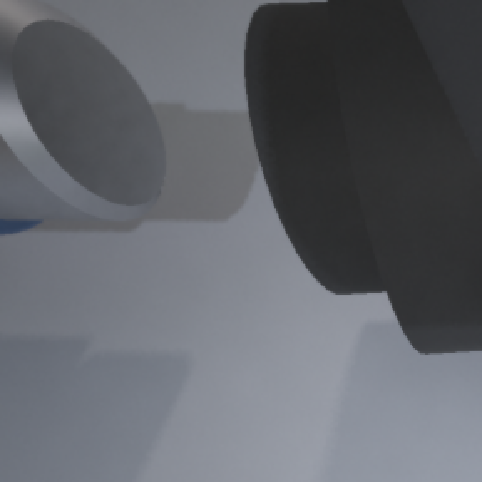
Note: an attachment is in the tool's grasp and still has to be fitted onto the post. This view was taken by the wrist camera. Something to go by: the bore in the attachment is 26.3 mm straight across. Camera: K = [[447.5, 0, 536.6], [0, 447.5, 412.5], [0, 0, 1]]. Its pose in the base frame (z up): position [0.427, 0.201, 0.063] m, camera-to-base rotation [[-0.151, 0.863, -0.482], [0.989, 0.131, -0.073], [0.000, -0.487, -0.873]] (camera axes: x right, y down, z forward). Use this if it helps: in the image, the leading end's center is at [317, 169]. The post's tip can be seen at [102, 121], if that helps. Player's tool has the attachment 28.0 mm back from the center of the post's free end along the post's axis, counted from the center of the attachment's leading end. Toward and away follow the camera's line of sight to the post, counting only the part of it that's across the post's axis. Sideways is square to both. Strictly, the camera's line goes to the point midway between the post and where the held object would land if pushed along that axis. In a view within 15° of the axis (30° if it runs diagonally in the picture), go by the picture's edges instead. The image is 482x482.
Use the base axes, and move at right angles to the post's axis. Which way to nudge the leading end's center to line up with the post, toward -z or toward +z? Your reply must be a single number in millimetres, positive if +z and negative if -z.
4
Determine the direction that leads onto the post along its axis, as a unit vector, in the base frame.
[0.14, -0.99, 0.00]
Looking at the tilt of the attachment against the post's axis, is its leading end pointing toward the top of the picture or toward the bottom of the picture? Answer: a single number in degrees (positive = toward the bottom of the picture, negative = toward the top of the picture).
3
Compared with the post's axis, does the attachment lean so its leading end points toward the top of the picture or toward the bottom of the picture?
down
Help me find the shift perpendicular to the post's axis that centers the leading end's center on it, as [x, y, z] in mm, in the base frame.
[-3.7, -0.5, 4.0]
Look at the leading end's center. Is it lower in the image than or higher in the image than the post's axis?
lower
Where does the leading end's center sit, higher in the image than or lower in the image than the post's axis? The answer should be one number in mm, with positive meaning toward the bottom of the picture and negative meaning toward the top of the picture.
5
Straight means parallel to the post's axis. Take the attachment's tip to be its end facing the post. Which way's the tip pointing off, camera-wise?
Toward the camera.
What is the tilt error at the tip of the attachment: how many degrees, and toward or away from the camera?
5° toward the camera
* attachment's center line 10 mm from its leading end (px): [392, 165]
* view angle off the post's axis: 50°
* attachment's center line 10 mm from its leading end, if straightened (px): [391, 169]
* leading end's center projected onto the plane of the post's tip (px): [113, 167]
